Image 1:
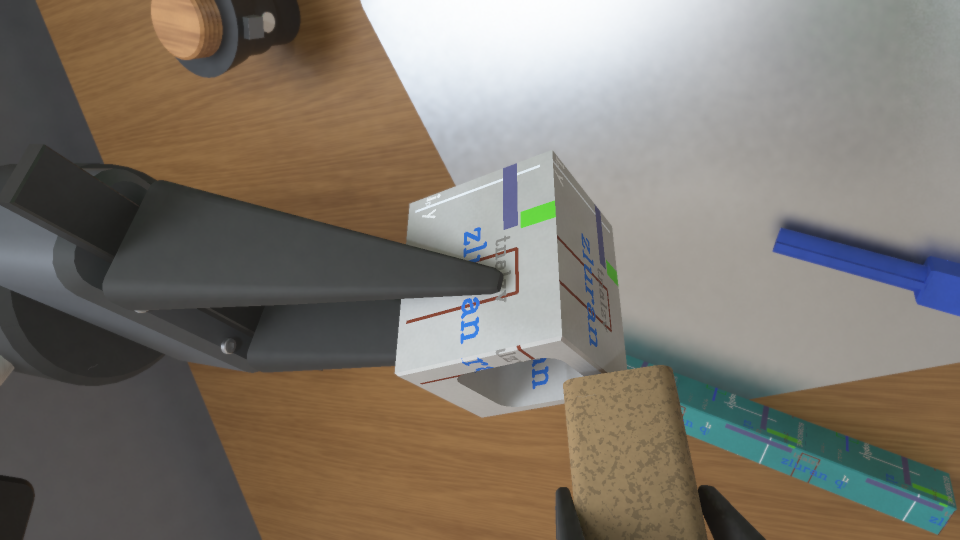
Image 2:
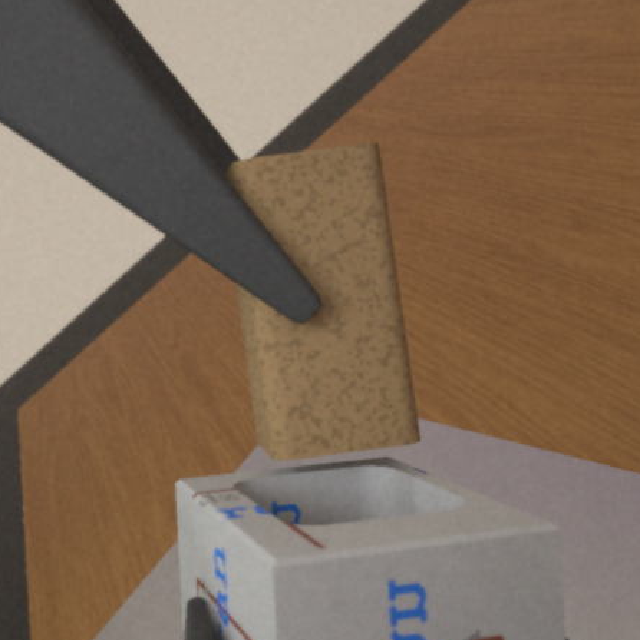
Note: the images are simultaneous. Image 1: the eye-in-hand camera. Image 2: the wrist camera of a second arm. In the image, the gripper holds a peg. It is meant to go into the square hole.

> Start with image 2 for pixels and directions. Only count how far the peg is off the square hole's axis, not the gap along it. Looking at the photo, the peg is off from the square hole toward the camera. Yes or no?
No
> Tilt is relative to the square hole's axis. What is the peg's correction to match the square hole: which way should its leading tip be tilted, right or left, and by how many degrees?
Left, 4.9 degrees
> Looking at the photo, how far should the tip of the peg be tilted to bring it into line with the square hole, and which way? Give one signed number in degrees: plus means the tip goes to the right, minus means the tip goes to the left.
-4.9°
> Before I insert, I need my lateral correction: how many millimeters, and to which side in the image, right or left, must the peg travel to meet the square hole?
1 mm, right
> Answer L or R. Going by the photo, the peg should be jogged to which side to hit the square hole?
R
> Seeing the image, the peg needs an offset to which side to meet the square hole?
The right
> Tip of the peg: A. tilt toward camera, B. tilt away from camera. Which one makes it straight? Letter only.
B
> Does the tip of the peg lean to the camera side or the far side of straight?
It leans to the camera side, by 2.2°.
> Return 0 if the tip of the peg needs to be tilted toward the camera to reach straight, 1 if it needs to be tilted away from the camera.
1
